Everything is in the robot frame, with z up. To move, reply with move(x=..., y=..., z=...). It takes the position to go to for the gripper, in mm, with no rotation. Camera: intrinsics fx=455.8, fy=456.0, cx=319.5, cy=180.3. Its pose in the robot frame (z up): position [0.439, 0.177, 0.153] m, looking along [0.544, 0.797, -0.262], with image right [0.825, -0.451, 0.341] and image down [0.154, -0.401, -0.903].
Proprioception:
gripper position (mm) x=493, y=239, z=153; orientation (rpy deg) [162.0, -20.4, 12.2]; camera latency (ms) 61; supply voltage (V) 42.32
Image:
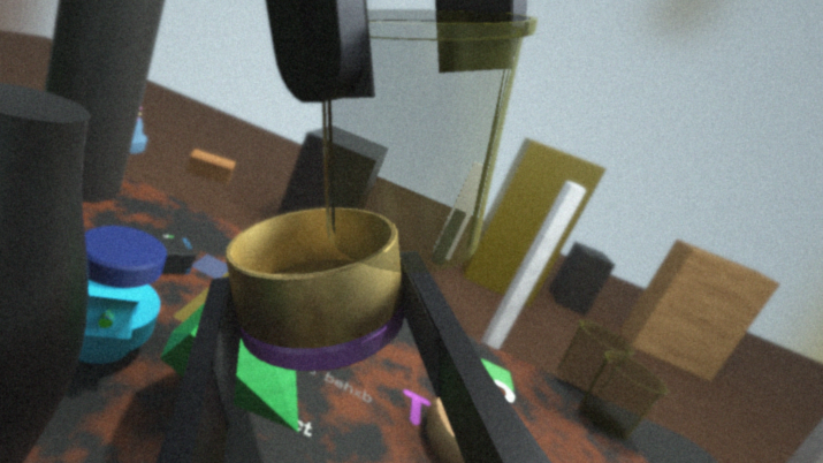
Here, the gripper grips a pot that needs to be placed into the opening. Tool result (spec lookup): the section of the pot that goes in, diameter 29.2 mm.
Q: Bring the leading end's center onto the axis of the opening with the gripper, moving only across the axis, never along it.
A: move(x=489, y=267, z=144)
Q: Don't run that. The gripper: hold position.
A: move(x=493, y=239, z=153)
